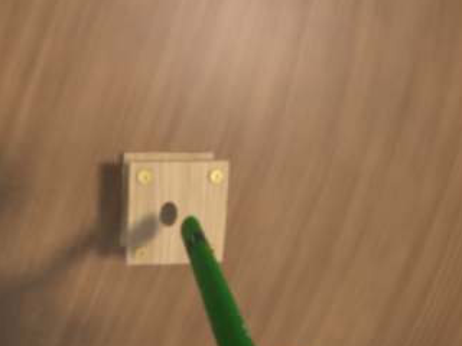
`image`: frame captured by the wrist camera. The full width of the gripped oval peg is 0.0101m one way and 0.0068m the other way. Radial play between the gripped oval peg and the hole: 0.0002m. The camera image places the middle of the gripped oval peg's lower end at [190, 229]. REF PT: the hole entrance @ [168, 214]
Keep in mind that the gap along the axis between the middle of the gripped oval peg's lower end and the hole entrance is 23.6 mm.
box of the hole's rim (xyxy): [159, 201, 177, 227]
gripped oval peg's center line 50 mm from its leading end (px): [221, 308]
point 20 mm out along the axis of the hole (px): [178, 230]
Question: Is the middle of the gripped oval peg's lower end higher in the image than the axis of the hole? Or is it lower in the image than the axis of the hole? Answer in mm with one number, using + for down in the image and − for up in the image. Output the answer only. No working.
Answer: -1.5
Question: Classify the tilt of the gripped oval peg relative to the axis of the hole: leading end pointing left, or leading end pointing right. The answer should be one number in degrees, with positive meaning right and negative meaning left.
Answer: 3
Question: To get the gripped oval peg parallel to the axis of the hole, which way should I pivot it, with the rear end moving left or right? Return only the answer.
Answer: right
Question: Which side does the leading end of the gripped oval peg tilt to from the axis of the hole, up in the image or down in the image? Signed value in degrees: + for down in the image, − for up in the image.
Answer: -5
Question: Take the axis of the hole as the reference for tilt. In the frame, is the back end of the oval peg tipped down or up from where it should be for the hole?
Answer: down
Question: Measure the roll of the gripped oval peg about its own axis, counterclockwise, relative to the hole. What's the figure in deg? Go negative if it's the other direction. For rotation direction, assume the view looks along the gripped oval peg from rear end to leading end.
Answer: 1
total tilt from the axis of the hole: 6 deg
